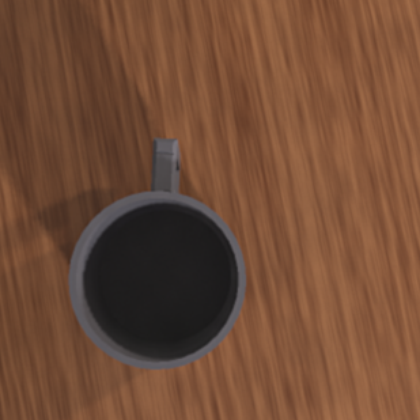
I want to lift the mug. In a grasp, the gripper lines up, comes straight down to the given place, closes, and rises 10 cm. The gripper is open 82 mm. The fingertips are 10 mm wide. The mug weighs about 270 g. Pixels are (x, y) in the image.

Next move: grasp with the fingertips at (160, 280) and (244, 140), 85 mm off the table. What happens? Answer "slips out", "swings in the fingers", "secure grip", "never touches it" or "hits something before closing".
slips out
